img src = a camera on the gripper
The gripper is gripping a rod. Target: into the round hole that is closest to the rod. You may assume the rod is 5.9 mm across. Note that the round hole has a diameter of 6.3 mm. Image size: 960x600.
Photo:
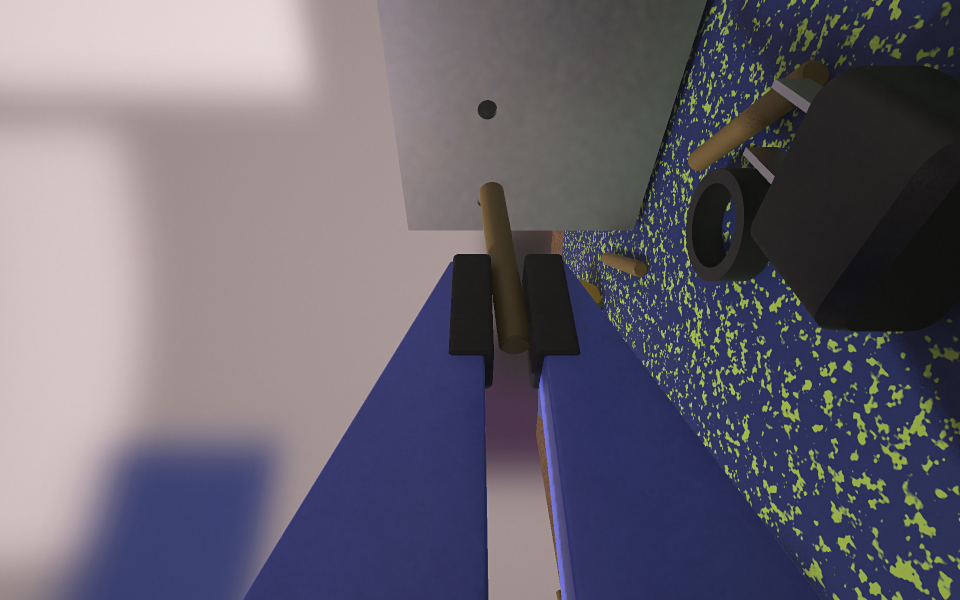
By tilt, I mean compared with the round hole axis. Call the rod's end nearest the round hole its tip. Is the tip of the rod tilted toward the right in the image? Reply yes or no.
no

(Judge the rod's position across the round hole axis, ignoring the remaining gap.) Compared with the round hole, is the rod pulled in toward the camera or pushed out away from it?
Pulled in

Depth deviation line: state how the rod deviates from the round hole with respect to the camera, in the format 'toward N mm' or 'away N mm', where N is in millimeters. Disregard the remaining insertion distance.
toward 3 mm

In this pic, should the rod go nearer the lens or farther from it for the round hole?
Farther

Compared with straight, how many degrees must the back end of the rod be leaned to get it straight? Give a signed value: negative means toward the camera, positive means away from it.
-4°

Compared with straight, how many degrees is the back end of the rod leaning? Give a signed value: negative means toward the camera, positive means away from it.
+4°

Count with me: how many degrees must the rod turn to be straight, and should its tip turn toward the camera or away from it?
4 degrees, away from the camera.
